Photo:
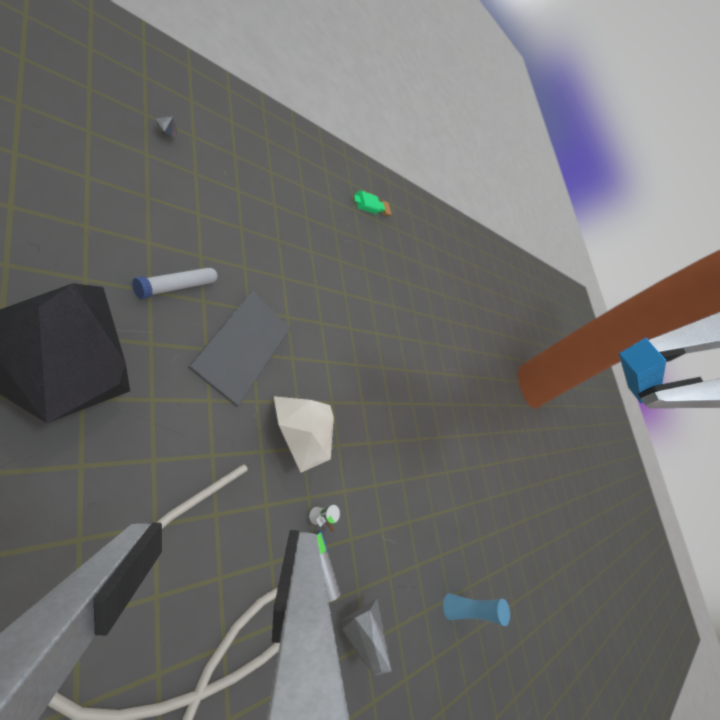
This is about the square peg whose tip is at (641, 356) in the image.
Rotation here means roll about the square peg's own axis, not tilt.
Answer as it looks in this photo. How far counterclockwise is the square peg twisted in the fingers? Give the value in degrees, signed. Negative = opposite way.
10

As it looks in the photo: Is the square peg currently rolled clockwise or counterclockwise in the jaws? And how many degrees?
counterclockwise, 10°

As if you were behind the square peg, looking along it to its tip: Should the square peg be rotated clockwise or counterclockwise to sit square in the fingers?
counterclockwise
